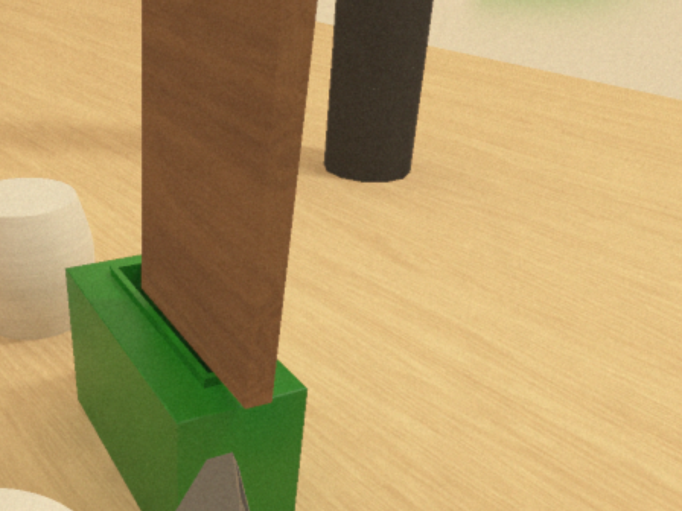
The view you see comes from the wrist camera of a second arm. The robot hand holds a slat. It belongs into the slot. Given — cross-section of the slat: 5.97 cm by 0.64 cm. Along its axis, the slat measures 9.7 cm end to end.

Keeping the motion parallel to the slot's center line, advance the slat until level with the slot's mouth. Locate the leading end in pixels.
(198, 347)
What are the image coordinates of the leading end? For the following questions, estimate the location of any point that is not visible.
(198, 338)
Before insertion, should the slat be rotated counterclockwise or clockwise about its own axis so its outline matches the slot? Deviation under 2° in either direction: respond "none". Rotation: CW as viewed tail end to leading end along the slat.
none
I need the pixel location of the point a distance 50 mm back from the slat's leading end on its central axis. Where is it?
(209, 127)
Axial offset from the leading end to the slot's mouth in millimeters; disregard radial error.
2.5 mm
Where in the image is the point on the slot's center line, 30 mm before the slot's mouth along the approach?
(168, 201)
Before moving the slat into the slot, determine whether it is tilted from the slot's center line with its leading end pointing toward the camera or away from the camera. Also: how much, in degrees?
Toward, 1°
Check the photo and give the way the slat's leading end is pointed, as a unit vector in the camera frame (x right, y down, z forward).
[-0.05, 0.84, 0.53]
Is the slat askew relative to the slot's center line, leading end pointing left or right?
Left
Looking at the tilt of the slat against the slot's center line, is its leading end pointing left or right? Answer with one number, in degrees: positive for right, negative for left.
-2
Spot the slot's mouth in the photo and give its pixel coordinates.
(170, 311)
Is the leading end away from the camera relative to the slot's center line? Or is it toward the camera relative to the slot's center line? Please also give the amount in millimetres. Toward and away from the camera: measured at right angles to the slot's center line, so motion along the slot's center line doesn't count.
Toward, 17.8 mm
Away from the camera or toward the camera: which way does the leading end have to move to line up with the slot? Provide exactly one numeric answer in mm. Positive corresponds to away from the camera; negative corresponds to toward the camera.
17.8
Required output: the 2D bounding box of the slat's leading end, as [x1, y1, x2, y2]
[141, 284, 271, 409]
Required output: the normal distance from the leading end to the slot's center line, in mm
19.2 mm
